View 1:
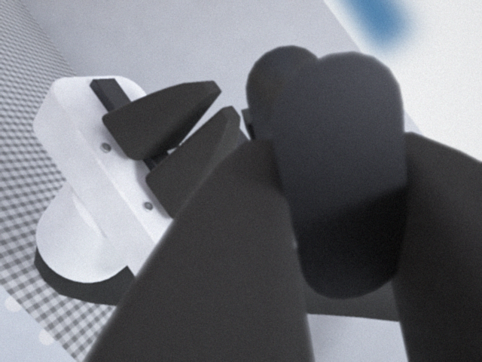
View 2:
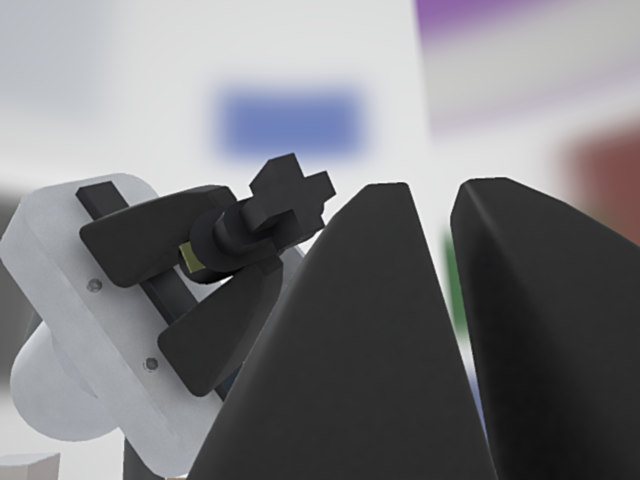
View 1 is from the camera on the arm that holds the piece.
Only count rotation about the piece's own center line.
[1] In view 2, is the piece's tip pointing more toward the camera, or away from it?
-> Toward

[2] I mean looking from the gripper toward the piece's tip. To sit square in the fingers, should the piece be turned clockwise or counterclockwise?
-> Clockwise
